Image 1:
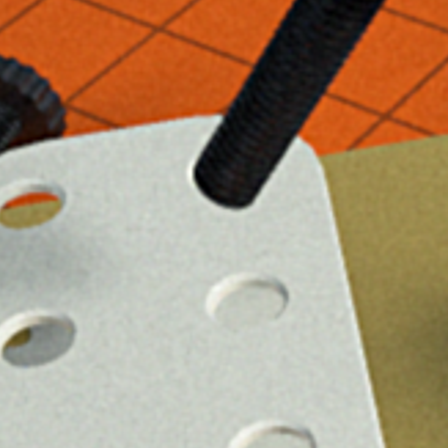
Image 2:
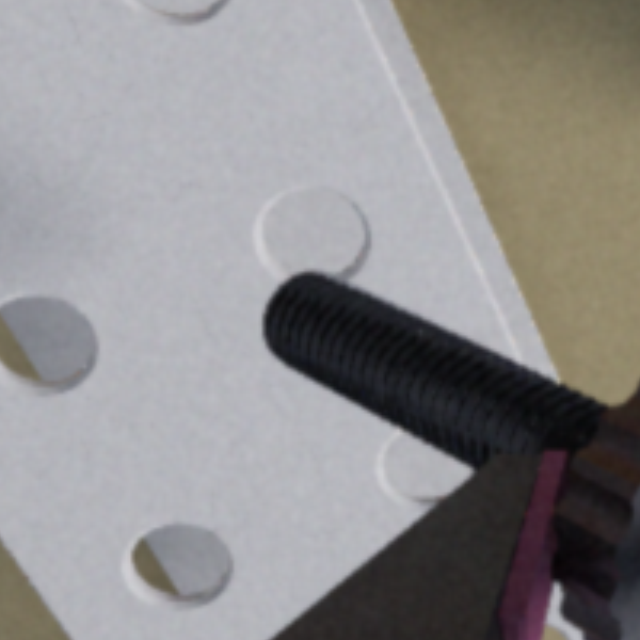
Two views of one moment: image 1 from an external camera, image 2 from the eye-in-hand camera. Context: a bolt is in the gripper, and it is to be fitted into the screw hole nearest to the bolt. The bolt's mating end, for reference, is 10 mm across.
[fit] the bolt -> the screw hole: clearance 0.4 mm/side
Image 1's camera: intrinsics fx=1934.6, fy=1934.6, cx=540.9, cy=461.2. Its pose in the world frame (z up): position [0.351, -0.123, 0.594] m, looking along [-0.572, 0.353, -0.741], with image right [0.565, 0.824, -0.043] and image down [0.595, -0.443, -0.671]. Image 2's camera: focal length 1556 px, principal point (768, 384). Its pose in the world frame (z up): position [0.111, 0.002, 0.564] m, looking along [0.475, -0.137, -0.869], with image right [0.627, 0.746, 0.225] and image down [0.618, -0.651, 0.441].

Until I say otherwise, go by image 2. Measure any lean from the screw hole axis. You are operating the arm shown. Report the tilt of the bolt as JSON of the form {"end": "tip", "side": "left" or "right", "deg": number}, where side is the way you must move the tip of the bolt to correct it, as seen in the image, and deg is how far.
{"end": "tip", "side": "right", "deg": 32.5}
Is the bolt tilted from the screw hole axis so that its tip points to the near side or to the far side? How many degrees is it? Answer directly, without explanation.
8.1° to the far side
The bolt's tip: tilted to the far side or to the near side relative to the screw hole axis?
Far side
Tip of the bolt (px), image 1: (223, 184)
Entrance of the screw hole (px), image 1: (247, 300)
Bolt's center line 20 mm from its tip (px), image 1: (284, 87)
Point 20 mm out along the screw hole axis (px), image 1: (224, 195)
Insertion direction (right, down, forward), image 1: [0.04, 0.67, 0.74]
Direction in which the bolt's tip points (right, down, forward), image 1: [-0.51, 0.54, 0.67]
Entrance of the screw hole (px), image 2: (312, 238)
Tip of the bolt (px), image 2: (306, 317)
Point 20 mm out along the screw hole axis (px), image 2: (306, 313)
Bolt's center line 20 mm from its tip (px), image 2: (429, 381)
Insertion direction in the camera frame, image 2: [-0.22, -0.44, 0.87]
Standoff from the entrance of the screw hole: 21.8 mm
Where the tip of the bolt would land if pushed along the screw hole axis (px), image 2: (312, 236)
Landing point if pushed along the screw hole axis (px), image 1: (247, 299)
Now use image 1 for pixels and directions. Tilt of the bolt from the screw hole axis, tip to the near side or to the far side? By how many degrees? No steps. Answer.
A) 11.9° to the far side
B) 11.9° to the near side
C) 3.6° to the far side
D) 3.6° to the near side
A
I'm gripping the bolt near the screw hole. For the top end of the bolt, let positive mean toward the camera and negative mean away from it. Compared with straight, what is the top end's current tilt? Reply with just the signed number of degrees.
11.9
